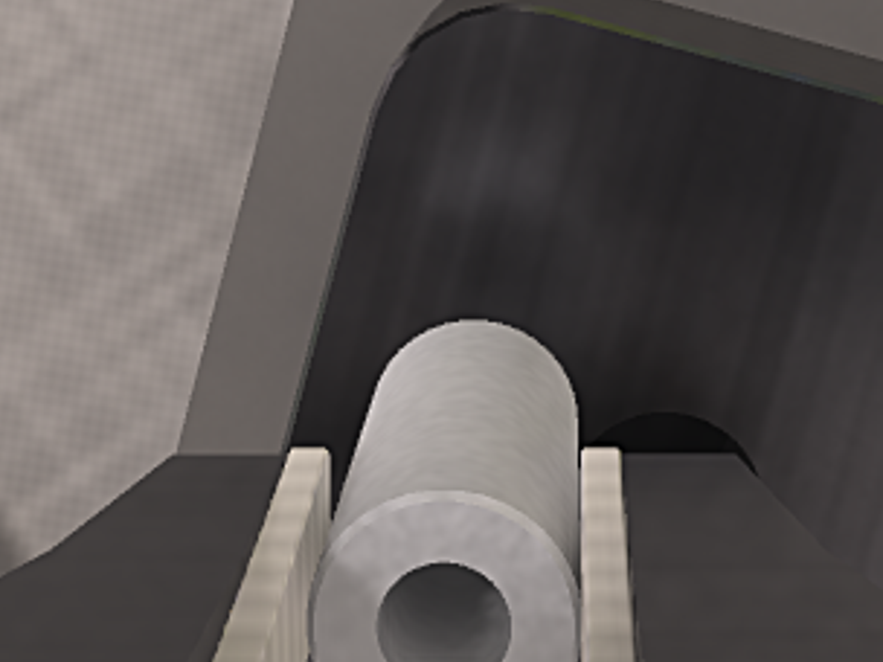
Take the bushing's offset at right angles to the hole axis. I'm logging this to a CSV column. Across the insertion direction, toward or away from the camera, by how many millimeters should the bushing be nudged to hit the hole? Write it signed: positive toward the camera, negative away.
-9.7
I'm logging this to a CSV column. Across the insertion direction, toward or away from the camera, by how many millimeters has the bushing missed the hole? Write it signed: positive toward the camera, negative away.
9.7
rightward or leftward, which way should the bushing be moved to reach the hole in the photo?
rightward
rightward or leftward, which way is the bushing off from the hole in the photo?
leftward
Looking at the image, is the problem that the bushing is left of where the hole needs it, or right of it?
It's left of it.
